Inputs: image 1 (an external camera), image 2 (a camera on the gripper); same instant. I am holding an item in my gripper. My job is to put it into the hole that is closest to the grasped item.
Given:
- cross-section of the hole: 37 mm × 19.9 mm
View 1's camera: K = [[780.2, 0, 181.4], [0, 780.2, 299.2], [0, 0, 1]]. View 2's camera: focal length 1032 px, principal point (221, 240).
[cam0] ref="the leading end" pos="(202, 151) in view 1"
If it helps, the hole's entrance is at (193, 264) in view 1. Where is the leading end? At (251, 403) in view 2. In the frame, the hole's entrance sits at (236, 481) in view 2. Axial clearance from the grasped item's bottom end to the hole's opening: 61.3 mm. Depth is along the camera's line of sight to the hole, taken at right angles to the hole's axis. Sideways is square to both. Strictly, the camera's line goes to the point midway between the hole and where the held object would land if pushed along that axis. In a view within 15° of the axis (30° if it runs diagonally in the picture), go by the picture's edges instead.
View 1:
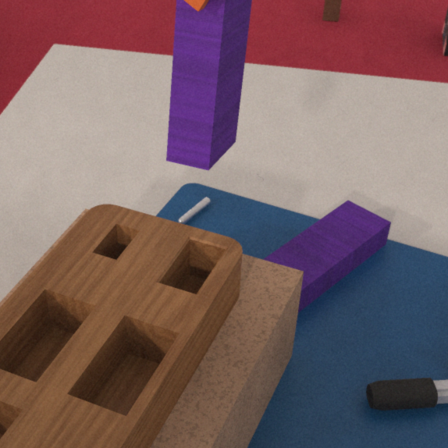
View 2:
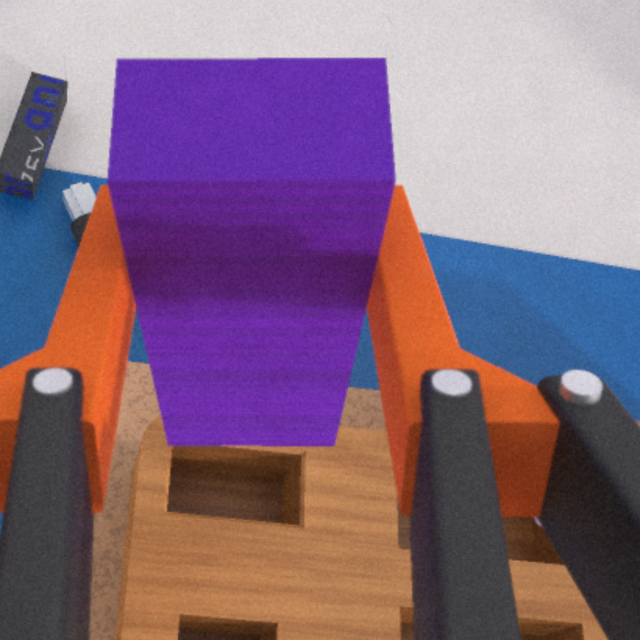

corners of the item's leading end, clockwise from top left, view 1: (166, 160), (196, 133), (235, 141), (208, 170)
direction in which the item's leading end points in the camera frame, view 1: [-0.07, 0.83, 0.55]
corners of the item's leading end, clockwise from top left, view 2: (171, 362), (330, 363), (334, 446), (168, 445)
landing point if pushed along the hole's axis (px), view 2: (210, 477)
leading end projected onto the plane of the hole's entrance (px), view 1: (200, 255)
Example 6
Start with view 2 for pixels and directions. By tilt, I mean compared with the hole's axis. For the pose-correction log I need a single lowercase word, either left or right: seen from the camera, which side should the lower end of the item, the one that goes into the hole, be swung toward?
left
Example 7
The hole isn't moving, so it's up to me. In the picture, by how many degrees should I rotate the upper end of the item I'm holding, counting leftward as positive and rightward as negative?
-9°
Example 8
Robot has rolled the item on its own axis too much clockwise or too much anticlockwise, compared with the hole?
anticlockwise
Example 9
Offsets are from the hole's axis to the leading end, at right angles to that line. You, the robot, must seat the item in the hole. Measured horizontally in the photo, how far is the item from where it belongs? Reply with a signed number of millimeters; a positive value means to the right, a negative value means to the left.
-7 mm
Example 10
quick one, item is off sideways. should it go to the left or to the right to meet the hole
to the right
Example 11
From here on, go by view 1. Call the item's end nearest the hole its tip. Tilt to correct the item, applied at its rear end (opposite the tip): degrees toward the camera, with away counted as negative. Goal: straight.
10°
